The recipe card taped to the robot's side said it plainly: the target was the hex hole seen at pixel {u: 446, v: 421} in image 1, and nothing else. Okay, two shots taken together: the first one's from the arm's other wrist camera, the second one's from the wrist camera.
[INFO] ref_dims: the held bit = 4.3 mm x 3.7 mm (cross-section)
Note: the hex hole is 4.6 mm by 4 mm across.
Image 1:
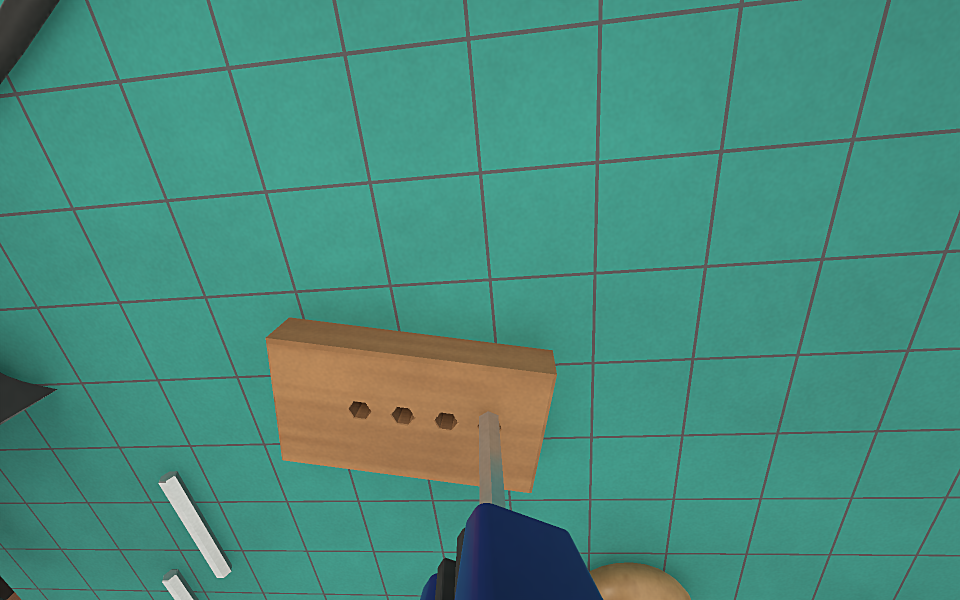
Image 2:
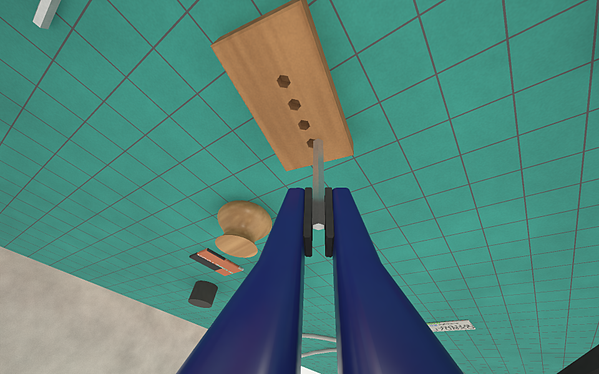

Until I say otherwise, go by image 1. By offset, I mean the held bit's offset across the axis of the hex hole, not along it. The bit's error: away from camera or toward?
Toward the camera.

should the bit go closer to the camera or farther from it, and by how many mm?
farther from the camera, 3.0 mm

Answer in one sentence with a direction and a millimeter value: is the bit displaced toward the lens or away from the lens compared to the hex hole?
It is displaced 3.0 mm toward the lens.

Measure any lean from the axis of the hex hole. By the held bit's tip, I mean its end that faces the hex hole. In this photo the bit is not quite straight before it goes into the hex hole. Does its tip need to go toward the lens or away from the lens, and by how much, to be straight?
Toward the lens, 3°

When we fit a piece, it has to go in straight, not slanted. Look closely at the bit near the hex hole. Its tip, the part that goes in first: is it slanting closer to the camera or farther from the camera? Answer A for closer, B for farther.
B

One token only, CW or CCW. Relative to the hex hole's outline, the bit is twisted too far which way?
CW

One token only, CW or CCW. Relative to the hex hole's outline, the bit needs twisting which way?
CCW

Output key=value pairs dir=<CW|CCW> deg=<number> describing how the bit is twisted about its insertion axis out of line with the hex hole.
dir=CW deg=20

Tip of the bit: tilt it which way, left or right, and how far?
4° to the right

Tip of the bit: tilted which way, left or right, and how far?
4° to the left

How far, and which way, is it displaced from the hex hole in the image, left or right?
8.0 mm right

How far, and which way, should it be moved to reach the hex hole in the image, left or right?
8.0 mm left
